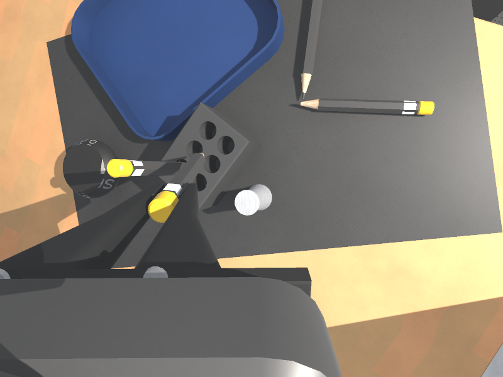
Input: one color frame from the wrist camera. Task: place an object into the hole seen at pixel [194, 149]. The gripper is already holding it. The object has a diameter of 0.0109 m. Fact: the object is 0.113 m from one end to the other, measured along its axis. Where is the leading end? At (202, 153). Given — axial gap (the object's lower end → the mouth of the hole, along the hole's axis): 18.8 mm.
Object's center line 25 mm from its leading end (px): (197, 161)
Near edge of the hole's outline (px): (202, 150)
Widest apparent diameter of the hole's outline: 18 px
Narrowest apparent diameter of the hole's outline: 17 px
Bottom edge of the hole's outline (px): (193, 158)
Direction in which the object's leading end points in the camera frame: [0.00, -0.32, 0.95]
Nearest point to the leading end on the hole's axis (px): (184, 148)
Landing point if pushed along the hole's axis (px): (211, 154)

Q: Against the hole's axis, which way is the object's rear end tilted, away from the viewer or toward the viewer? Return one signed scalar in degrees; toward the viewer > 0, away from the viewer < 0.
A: 16

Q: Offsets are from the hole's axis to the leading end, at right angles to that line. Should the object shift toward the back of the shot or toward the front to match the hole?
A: Toward the back

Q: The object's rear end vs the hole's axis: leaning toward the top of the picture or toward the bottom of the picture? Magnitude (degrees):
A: Down, 13°
